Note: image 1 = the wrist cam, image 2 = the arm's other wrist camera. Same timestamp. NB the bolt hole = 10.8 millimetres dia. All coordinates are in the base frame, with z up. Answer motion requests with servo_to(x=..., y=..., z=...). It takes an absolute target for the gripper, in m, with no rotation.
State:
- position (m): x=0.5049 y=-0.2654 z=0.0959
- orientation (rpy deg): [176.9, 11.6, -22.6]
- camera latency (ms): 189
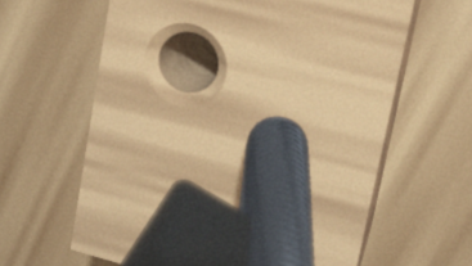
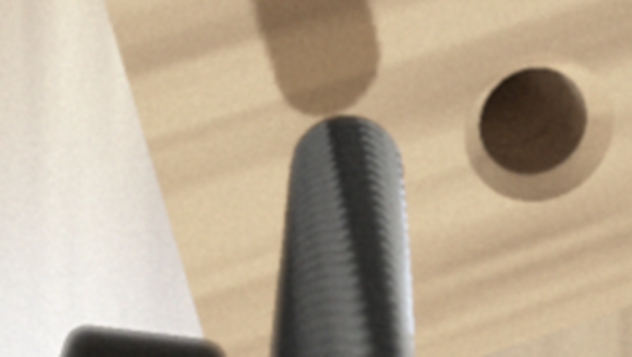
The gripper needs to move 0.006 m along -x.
servo_to(x=0.4989, y=-0.2654, z=0.0959)
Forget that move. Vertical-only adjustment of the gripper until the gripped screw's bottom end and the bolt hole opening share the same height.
servo_to(x=0.5049, y=-0.2654, z=0.0871)
